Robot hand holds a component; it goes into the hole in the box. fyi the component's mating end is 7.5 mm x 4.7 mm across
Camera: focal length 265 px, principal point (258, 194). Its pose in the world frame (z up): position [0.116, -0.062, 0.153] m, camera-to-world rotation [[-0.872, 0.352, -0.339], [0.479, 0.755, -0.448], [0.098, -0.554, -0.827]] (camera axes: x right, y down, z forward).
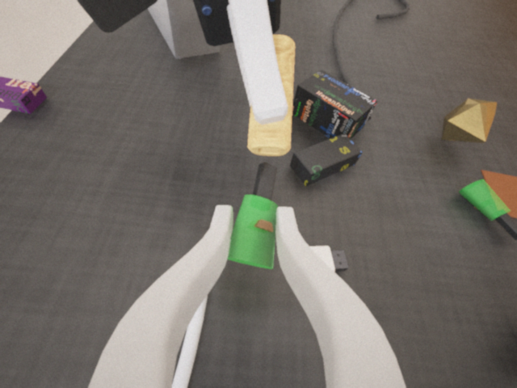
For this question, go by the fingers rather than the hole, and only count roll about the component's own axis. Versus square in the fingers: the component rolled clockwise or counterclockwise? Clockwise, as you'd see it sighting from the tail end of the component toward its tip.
clockwise

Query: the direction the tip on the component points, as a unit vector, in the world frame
[-0.60, -0.76, 0.26]

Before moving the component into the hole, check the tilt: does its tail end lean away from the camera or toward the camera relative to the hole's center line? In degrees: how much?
toward, 9.3°

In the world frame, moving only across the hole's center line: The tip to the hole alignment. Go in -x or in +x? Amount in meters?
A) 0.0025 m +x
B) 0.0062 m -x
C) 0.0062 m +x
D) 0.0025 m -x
A

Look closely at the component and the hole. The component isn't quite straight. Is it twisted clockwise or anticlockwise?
clockwise

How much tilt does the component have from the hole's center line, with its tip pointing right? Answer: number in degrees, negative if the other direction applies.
6.9

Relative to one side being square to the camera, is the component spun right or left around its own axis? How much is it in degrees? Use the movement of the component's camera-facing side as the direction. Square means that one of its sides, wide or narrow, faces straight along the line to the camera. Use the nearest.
Hard to tell from this view: somewhere between 13.0° right and 41.0° right. I'd look again from closer, or from another side.

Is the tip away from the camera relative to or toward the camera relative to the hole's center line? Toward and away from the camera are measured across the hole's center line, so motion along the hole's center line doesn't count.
away

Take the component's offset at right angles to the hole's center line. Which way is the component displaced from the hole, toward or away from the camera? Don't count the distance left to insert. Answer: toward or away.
away

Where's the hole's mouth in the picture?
(269, 151)

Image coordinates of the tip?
(268, 166)

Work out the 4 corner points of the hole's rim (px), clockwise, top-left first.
(258, 148), (280, 149), (279, 154), (259, 153)

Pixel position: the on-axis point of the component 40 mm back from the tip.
(249, 258)

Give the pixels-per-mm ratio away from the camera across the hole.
0.8

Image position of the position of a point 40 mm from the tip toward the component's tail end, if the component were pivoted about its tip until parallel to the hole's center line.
(262, 260)

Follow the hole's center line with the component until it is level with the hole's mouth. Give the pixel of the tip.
(268, 158)
